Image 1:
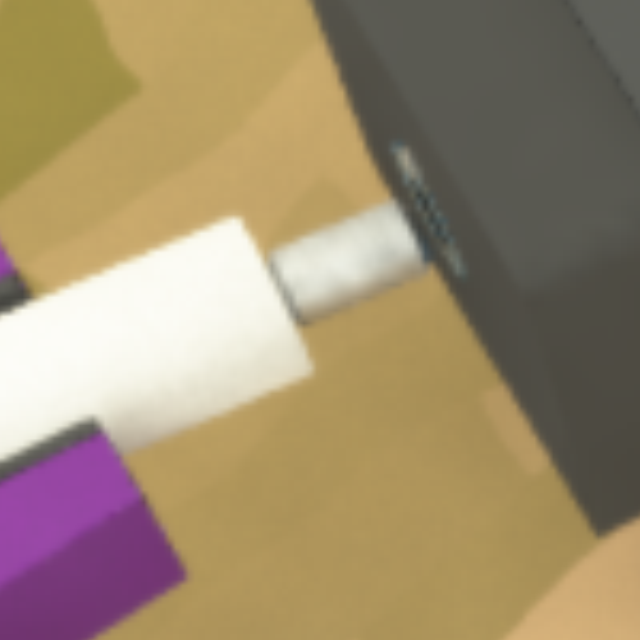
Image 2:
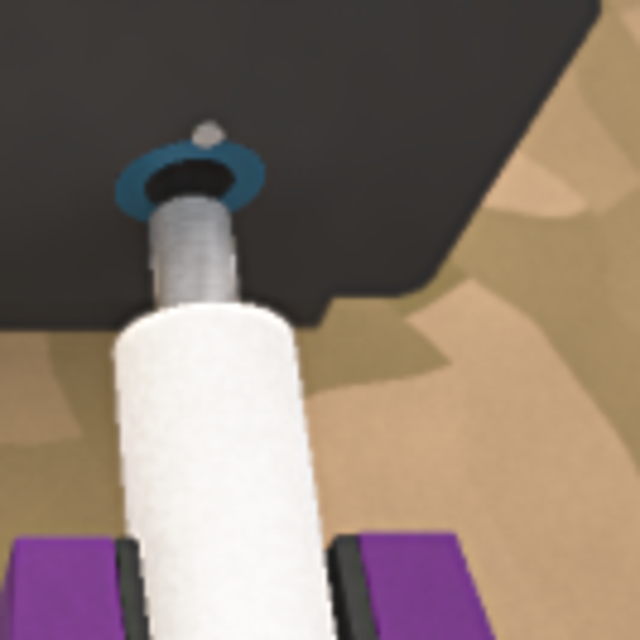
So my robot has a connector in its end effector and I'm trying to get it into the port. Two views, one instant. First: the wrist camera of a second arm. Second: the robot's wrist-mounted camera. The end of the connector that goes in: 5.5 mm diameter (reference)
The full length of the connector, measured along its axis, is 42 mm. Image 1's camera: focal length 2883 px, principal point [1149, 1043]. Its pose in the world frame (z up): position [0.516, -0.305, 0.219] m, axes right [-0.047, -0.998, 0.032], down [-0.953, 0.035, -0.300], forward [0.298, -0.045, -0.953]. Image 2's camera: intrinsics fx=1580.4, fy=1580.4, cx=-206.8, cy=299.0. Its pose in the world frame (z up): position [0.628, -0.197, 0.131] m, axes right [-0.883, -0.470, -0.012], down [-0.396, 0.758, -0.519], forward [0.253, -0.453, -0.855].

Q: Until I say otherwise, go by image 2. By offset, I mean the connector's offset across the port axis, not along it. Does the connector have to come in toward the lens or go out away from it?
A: in
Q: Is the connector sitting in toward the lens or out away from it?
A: out
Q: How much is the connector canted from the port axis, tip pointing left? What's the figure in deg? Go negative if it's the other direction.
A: -3
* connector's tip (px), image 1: [420, 232]
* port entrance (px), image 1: [429, 211]
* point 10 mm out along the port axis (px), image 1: [300, 273]
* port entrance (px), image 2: [189, 184]
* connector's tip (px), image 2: [187, 210]
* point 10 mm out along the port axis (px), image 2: [209, 307]
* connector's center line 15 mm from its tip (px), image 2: [208, 400]
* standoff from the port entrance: 1.1 mm
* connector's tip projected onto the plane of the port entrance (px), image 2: [185, 197]
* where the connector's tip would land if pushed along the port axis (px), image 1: [435, 225]
